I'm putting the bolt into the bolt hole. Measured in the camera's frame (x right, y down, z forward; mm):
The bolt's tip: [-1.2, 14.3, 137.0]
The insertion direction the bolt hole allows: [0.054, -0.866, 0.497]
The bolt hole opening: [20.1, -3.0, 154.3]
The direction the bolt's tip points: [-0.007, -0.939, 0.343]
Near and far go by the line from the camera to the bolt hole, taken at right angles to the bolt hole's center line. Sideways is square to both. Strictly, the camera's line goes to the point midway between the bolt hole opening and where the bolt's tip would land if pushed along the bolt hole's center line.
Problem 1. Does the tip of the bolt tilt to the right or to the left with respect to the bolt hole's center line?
Left
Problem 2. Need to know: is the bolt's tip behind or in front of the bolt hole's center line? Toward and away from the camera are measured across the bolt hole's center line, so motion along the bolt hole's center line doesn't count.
In front
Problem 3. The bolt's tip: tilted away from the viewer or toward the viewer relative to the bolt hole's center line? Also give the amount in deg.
Toward, 10°
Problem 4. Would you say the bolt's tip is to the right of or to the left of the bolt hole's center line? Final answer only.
Left
